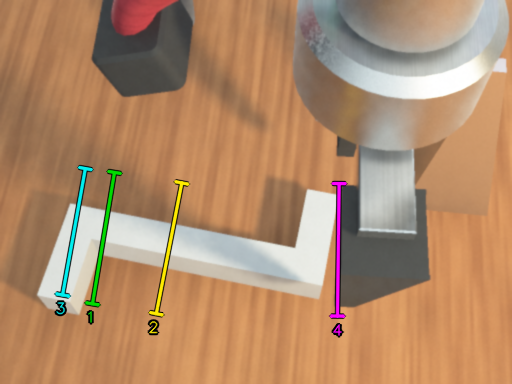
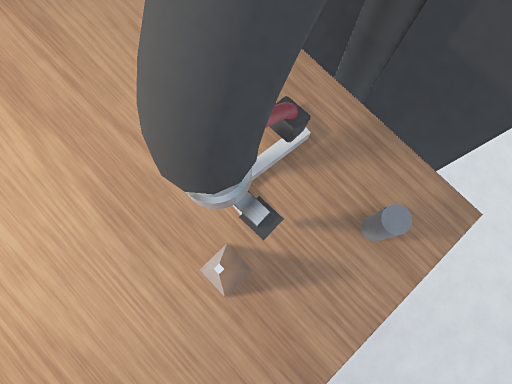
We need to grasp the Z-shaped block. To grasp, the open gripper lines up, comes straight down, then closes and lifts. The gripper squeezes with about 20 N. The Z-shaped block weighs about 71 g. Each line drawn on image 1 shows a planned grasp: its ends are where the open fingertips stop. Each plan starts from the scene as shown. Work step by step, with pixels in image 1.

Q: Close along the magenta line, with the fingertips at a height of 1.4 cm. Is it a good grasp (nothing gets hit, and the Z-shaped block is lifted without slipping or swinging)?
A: Open fingertips: [337, 316] and [339, 183]
Way in: clear.
The fingers overlap it by 0.8 cm from their tips.
They only catch its edge, so the first finger pushes it aside.
Answer: No.

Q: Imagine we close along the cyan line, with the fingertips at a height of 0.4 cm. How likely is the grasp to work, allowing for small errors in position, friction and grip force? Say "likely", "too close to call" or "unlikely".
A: Open fingertips: [62, 294] and [85, 168]
Way in: a finger hits the Z-shaped block at [62, 287].
Answer: unlikely
